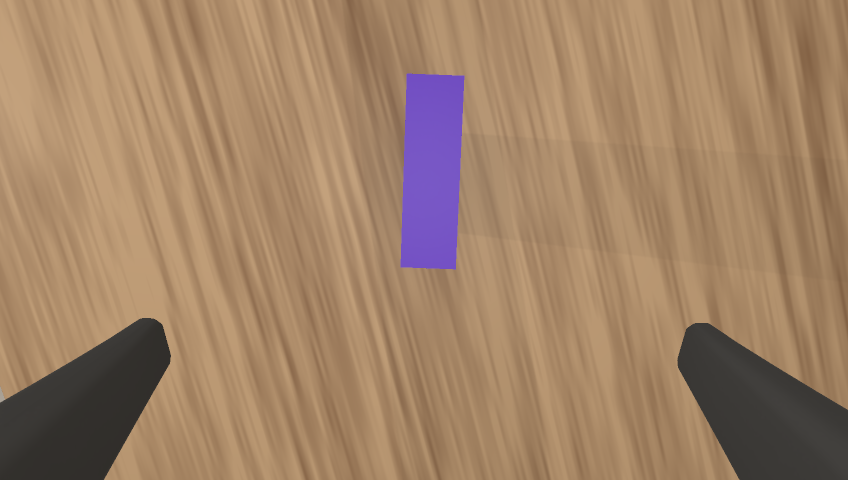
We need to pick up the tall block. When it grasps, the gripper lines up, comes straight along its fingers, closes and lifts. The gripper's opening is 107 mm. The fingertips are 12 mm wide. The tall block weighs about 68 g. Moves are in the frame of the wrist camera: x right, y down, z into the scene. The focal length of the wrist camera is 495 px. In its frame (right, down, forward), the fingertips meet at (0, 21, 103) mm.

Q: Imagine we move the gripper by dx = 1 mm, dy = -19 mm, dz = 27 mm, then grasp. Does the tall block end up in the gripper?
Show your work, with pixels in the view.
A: Open fingertips: (224, 246) and (631, 249)
Their height above the table: 111 mm
Way in: clear.
The fingers overlap it by 10 mm from their tips.
Width at the pads: 13 mm
Once gripped, the pads press on it head-on.
Weight: about 68 g
Center of mass: (429, 177)
The pads can hold that.
Answer: Yes.
